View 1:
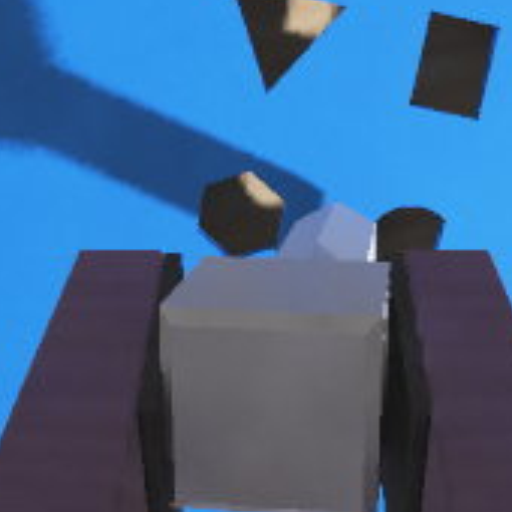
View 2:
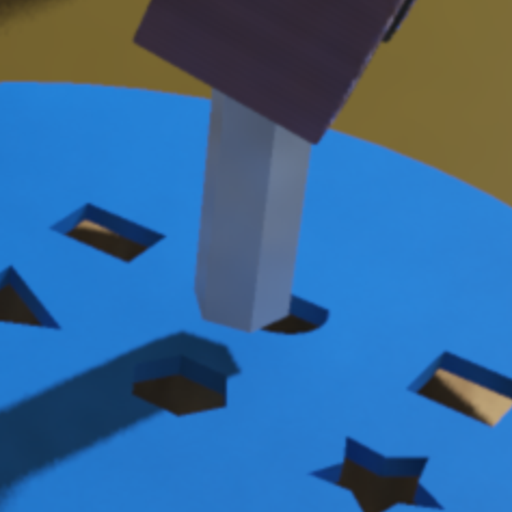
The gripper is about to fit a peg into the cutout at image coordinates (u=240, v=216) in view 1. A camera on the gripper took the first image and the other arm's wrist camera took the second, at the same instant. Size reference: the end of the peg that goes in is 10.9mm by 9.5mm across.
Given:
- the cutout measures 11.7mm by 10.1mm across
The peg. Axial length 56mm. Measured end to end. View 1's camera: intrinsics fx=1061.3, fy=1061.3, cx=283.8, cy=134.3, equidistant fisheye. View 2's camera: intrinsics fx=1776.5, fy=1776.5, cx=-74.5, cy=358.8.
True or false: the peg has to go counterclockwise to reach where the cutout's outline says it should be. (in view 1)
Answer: False.
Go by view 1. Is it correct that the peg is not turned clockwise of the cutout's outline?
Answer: Yes
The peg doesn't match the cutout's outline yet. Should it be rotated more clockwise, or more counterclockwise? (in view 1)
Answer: It should be rotated more clockwise.
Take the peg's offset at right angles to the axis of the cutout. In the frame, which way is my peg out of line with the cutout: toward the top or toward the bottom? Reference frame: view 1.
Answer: bottom
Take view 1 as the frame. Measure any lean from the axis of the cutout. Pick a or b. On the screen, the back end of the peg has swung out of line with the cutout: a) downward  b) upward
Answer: b
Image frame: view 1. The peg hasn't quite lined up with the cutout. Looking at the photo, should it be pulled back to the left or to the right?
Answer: It should be pulled back to the left.
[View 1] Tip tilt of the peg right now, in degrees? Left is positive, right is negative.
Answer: -7°
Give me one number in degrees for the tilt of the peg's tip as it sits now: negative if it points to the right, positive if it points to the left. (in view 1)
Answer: -7°
